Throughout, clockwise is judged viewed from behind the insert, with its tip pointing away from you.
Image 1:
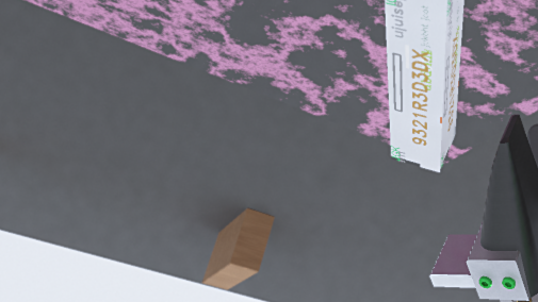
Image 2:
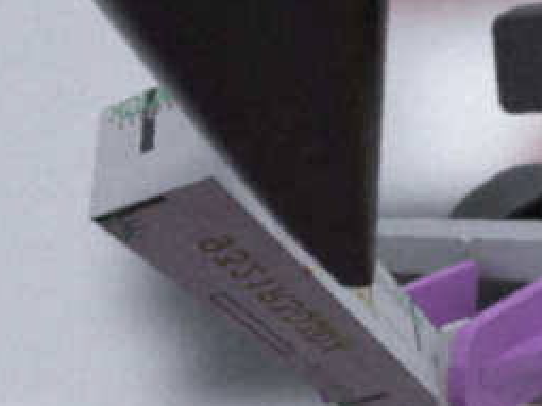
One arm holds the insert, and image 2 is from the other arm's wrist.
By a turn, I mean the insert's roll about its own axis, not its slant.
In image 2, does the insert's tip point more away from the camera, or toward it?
toward
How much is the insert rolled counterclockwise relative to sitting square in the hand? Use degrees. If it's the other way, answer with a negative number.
-20
